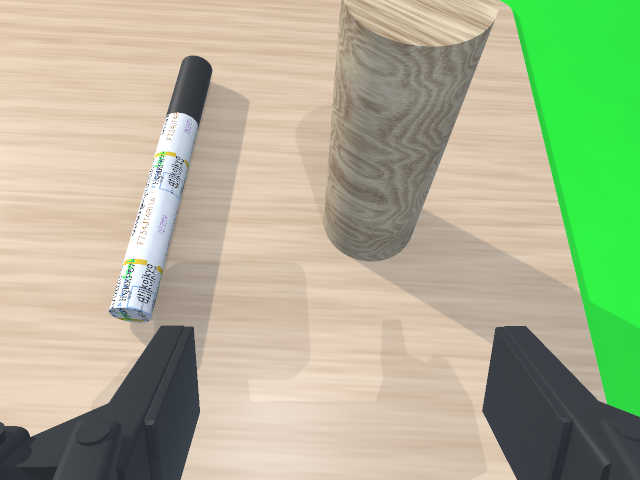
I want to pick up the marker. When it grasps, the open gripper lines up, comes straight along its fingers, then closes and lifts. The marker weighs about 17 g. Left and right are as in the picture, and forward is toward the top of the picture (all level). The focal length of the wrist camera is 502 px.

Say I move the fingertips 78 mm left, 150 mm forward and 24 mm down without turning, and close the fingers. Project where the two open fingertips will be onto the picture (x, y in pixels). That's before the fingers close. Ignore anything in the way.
(61, 20) and (223, 24)

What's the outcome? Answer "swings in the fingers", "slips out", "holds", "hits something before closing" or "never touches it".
never touches it

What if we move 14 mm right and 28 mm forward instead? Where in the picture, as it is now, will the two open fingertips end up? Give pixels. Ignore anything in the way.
(267, 260) and (523, 261)

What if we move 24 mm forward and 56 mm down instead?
(234, 346) and (423, 346)

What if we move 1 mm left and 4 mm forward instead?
(196, 353) and (482, 353)

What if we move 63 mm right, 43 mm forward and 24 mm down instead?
(431, 257) and (638, 258)

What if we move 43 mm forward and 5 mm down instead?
(219, 218) and (456, 220)

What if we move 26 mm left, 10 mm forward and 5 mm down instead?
(99, 331) and (370, 332)

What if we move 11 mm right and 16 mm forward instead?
(250, 304) and (519, 305)
